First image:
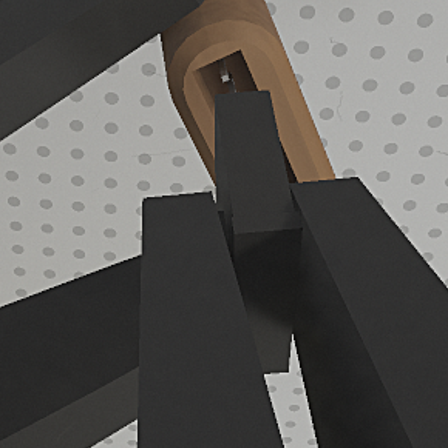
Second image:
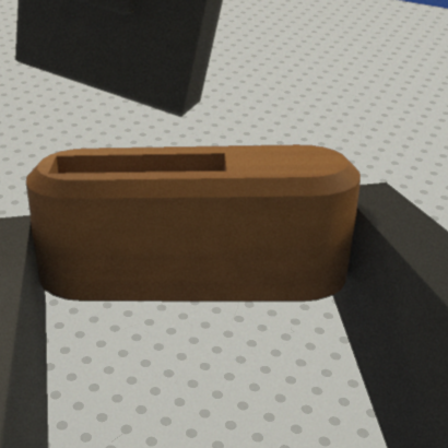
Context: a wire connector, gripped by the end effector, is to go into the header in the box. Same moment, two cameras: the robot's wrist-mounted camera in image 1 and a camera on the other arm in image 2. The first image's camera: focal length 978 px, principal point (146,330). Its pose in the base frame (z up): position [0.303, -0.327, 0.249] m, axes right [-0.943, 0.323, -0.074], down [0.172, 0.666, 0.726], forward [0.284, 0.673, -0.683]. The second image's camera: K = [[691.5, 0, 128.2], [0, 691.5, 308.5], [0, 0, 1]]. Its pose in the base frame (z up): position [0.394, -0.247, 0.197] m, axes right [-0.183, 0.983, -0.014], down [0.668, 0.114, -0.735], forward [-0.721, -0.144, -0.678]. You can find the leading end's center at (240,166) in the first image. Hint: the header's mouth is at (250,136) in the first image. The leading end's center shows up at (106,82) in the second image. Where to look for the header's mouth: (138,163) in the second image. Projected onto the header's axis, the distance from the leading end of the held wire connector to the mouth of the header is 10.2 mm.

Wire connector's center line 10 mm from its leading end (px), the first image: (251,234)
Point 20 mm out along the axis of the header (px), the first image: (276,233)
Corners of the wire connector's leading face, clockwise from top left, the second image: (14,62), (39,50), (200,103), (181,119)
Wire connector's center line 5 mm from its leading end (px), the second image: (112,38)
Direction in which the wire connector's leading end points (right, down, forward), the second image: [-0.15, 0.77, 0.63]
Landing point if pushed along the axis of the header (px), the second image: (112,168)
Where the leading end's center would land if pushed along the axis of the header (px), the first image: (229,121)

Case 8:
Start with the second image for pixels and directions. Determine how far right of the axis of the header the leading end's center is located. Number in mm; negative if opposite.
-3.2

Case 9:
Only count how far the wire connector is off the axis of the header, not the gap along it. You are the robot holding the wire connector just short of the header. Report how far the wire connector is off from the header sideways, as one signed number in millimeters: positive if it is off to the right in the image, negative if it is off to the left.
-3.2 mm

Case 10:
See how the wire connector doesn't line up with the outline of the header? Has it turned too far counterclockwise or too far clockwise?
clockwise

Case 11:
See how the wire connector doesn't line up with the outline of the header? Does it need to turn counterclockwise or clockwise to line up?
counterclockwise

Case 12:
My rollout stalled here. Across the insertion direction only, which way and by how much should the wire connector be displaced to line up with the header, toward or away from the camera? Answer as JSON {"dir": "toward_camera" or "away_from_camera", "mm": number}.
{"dir": "away_from_camera", "mm": 1.2}

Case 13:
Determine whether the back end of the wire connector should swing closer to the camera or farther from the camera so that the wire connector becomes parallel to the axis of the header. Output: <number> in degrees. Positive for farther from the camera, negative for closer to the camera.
+6

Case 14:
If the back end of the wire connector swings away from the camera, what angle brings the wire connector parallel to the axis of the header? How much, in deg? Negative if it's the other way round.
+6

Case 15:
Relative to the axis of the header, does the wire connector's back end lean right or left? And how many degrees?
11° right

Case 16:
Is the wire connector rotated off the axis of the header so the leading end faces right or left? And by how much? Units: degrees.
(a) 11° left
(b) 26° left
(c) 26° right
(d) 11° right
a
